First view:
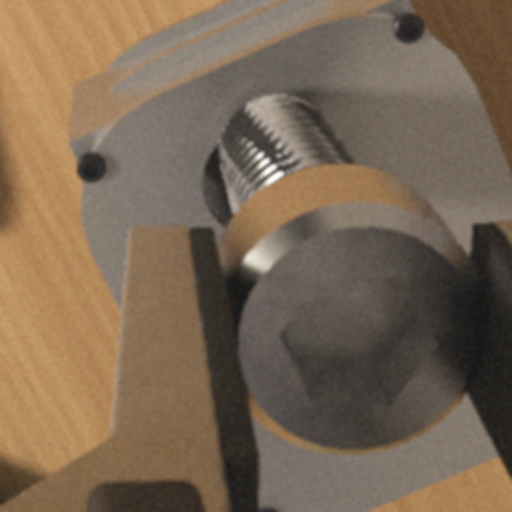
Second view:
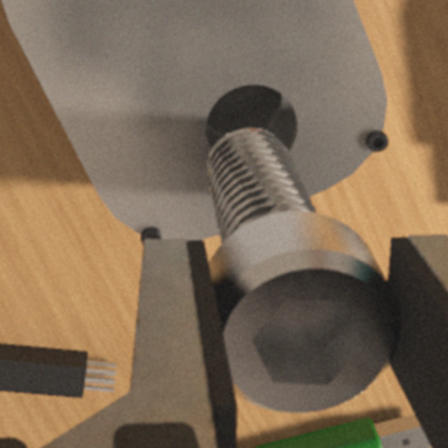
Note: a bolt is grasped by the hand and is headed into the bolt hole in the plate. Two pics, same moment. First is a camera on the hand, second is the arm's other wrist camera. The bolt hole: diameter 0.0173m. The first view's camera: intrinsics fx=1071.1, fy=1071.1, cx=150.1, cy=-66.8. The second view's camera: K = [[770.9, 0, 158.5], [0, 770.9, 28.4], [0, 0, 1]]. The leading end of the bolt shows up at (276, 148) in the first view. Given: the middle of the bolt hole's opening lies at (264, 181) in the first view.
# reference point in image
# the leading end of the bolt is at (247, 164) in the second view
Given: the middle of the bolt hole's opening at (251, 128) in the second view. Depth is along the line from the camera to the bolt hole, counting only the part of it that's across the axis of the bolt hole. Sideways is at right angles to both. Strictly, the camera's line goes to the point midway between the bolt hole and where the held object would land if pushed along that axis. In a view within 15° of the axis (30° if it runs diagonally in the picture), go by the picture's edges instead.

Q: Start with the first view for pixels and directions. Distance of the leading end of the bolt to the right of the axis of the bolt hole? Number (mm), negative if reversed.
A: 3.1

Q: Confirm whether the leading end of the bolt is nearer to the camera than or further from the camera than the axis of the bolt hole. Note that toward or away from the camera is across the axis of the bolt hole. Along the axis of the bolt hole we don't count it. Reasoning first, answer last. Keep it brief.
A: The first view: tip at (276, 148), bolt hole at (264, 181)
The second view: tip at (247, 164), bolt hole at (251, 128)
Let g be the gap along the axis, d the offset away from the first view's camera, and s the offset to the right in the first view
s ≈ 3.1 mm
In the first view it looks -3.7 mm out along the axis: 0.43 g + 0.9 d - 0.02 s = -3.7
In the second view it looks 5.9 mm out along the axis: 0.4 g - 0.91 d - 0.05 s = 5.9
Solving: g = 2.8 mm, d = -5.4 mm
Answer: nearer

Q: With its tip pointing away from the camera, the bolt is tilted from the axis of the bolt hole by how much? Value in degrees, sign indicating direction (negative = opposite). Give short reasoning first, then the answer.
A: Tip at (276, 148)
30 mm back along its center line: (319, 247)
If it were straight, that would be at (319, 257)
The difference has a component of 9.5 px nearer to the camera
At about 8.6 px/mm, that's 9.5 / 8.6 = 1.1 mm
Its back end leans asin(1.1 / 30) = 2° that way, so its tip points further from the camera
Answer: 2

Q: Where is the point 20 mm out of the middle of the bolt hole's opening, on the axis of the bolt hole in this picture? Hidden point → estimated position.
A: (288, 252)

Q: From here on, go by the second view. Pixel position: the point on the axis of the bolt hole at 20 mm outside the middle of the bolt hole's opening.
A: (271, 175)

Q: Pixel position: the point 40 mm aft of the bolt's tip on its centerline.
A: (293, 300)

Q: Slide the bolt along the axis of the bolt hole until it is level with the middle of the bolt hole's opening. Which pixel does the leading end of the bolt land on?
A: (245, 158)

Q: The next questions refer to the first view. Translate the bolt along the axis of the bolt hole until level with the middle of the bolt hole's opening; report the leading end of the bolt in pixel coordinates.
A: (273, 140)

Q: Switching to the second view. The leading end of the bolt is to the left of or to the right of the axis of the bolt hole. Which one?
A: left

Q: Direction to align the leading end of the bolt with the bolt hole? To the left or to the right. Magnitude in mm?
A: right, 3.2 mm

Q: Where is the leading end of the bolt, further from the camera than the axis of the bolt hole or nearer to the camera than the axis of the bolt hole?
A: further

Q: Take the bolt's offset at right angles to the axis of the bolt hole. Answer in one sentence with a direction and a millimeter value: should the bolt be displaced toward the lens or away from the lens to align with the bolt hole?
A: It should be displaced 5.3 mm toward the lens.
